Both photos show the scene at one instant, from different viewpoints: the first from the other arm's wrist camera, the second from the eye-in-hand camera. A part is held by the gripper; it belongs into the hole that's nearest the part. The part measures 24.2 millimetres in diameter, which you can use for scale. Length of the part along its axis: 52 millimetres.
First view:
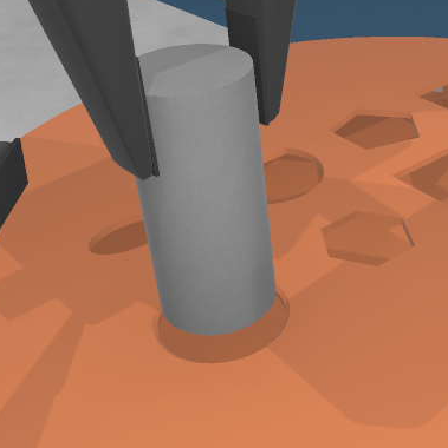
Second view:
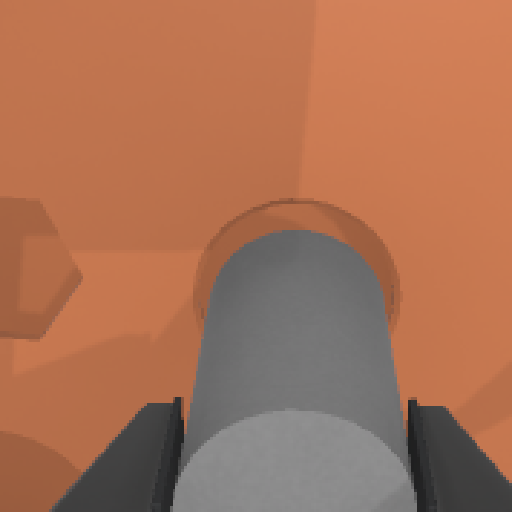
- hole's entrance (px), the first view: (221, 313)
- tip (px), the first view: (218, 295)
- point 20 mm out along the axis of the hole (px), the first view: (210, 237)
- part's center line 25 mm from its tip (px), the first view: (203, 195)
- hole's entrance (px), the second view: (296, 300)
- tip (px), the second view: (296, 314)
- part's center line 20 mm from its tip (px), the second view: (296, 378)
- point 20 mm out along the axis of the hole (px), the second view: (296, 360)
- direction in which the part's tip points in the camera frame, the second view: [-0.02, -0.48, 0.88]
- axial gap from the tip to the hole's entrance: 5 mm
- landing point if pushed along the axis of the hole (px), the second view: (296, 300)
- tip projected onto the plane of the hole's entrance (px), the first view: (221, 313)

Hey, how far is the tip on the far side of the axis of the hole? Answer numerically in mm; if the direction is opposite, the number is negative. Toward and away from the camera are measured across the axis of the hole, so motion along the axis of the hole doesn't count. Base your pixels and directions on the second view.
0

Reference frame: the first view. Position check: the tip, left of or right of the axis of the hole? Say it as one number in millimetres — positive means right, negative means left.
0

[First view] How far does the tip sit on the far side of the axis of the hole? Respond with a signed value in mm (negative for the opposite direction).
0
